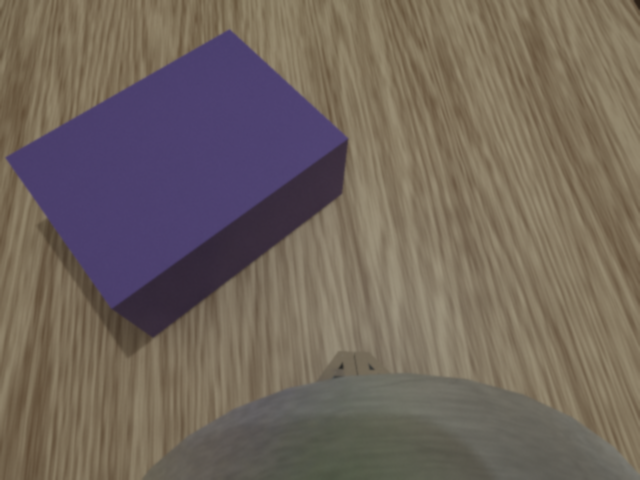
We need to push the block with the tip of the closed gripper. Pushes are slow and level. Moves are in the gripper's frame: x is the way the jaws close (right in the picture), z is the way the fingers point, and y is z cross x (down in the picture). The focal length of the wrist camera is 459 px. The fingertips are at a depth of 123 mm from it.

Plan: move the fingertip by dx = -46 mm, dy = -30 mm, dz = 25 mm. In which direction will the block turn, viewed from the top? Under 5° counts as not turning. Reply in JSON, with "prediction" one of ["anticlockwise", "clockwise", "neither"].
{"prediction": "clockwise"}
